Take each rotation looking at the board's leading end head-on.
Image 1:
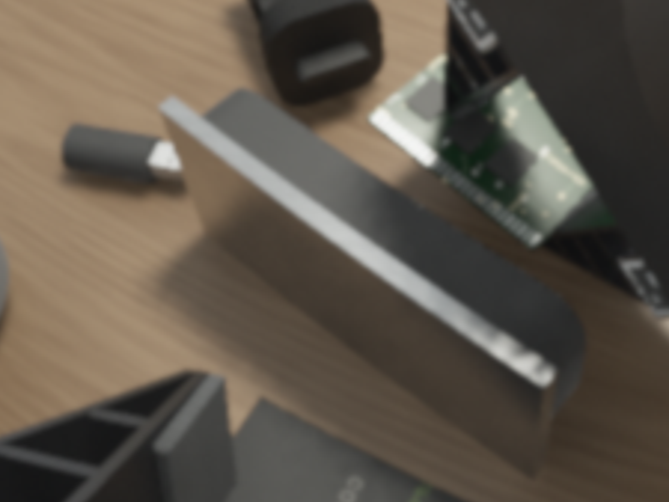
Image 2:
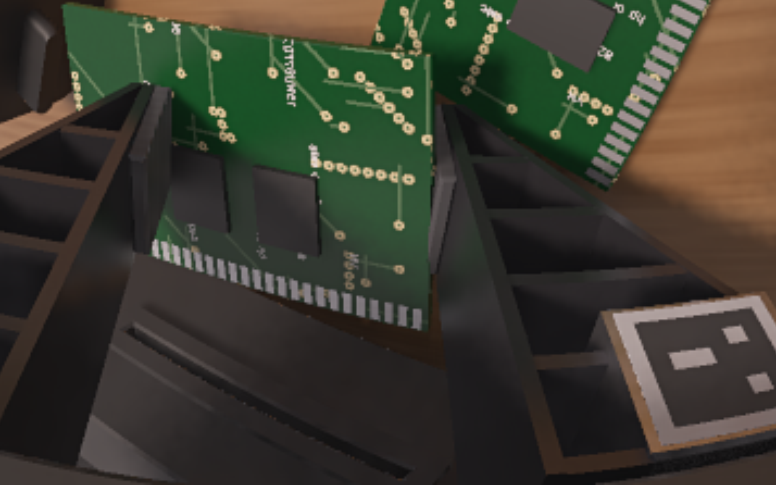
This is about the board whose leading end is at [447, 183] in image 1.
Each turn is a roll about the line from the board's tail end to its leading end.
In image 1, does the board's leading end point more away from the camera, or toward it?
toward
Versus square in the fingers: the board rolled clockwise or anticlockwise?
anticlockwise
